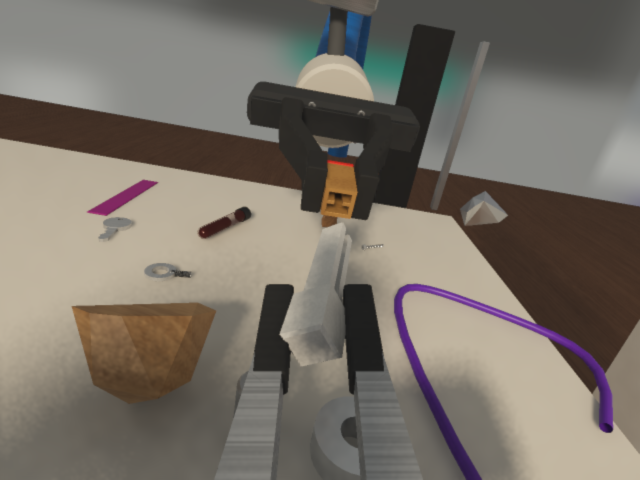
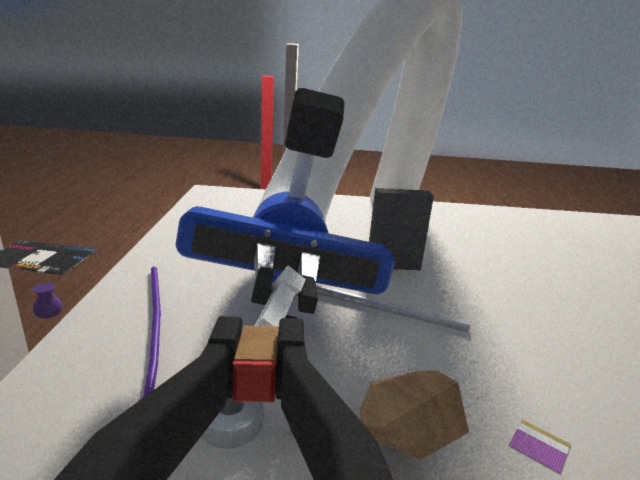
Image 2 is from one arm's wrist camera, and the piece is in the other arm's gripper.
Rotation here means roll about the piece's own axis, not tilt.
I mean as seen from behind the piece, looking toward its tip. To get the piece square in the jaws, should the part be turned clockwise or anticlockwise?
Clockwise
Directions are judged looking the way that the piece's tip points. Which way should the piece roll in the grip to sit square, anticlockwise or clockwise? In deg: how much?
25.5° clockwise
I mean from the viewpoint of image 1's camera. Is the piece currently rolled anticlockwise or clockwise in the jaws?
Anticlockwise
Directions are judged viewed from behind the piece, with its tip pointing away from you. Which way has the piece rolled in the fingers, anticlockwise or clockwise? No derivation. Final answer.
Anticlockwise
